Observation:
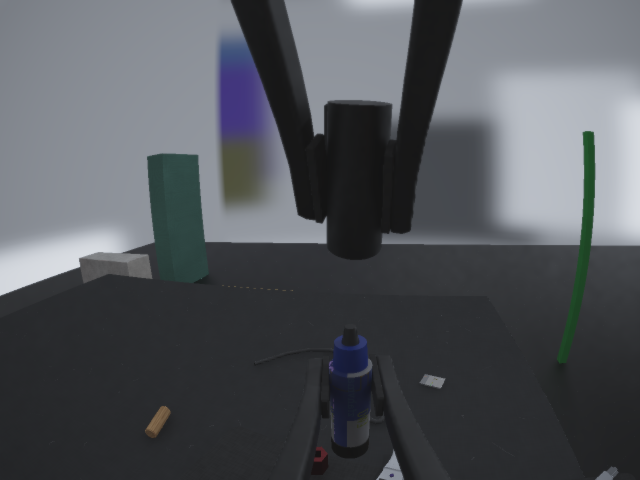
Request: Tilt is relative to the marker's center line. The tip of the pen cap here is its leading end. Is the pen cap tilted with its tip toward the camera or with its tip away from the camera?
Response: It's tilted 17° with its tip away from the camera.

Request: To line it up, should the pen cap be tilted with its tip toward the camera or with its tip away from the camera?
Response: Tilt it 17° with its tip toward the camera.

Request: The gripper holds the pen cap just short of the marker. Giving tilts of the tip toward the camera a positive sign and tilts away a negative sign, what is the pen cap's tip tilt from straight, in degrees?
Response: -17°

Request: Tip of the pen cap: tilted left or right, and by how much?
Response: Left by 4°

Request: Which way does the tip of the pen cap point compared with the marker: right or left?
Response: Left

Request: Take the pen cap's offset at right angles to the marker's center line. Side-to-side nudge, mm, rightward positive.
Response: -1 mm

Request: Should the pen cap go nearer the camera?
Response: Yes
